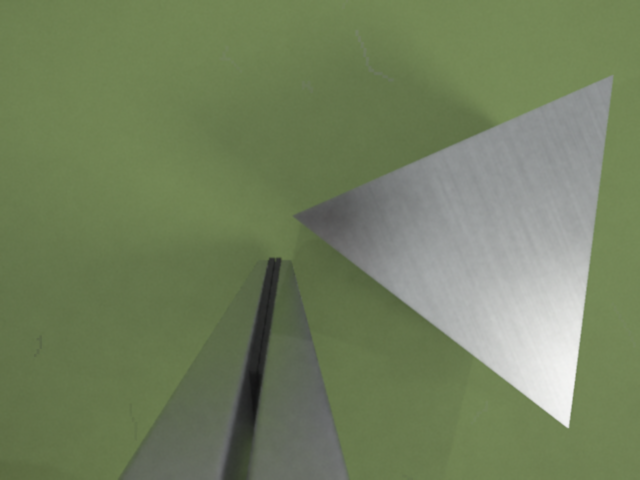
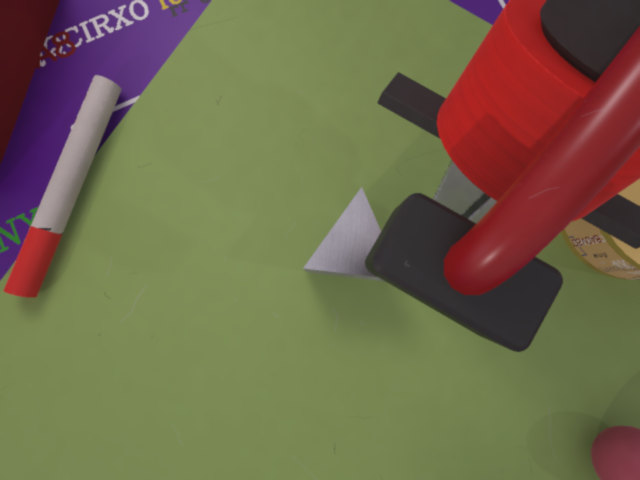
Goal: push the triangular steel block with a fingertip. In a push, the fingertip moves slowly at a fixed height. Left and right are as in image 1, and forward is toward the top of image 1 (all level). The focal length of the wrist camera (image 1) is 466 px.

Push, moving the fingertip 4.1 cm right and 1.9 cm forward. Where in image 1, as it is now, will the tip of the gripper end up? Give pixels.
[458, 205]

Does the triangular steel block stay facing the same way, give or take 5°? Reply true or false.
false
